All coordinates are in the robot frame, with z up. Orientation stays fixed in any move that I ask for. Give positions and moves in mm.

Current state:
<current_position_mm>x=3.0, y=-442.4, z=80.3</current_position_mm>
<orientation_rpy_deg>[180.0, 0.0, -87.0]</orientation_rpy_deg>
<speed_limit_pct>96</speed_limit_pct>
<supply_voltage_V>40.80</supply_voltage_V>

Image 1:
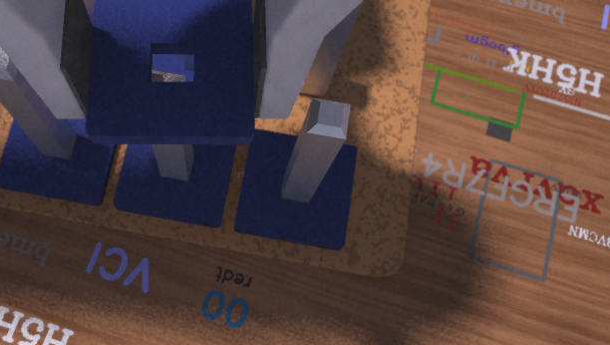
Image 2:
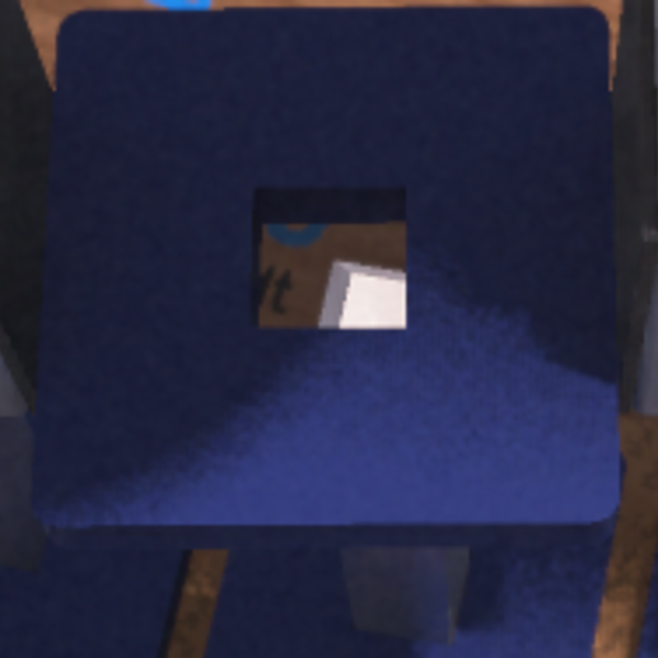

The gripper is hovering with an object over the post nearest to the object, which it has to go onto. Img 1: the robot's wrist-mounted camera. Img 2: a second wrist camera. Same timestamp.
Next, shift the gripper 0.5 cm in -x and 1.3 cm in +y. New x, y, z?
x=-2.0, y=-429.4, z=80.3
